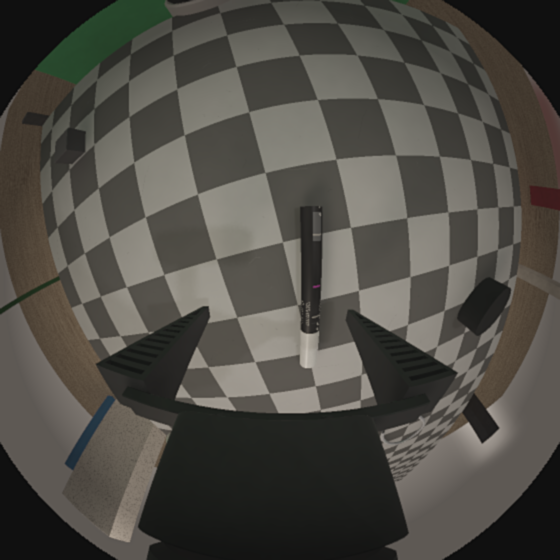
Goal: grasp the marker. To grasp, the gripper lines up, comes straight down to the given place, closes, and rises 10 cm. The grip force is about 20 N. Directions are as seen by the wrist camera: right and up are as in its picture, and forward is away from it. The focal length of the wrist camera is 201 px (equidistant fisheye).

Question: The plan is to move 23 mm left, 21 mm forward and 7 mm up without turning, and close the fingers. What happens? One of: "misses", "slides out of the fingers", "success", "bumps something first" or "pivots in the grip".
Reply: bumps something first

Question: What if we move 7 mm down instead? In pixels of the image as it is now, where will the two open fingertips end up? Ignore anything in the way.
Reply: [209, 321] and [345, 324]

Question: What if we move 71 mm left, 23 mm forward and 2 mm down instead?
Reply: [151, 306] and [253, 314]

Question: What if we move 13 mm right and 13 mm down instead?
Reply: [226, 329] and [361, 331]
